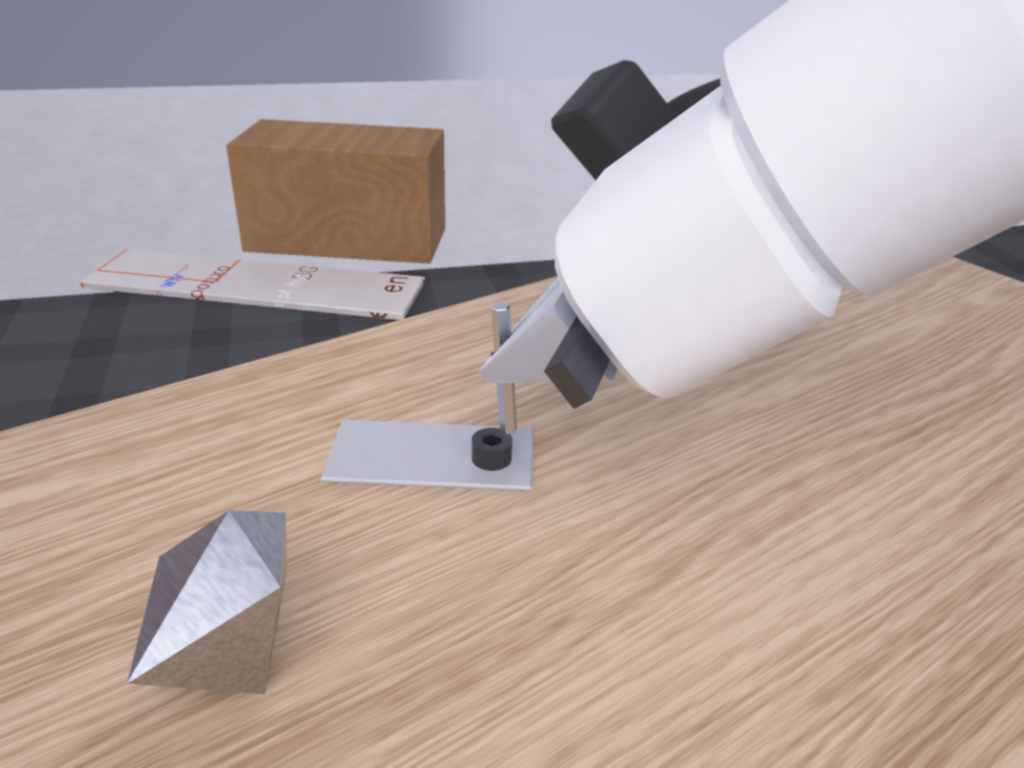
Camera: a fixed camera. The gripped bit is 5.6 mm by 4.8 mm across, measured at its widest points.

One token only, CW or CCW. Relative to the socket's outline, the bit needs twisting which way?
CCW

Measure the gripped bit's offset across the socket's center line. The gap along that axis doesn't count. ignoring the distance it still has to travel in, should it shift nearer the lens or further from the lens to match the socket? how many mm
further from the lens, 1 mm

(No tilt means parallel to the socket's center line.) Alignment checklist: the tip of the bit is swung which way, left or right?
right

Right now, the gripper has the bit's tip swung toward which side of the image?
Right

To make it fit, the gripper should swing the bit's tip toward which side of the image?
Left

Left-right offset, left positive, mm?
-5 mm
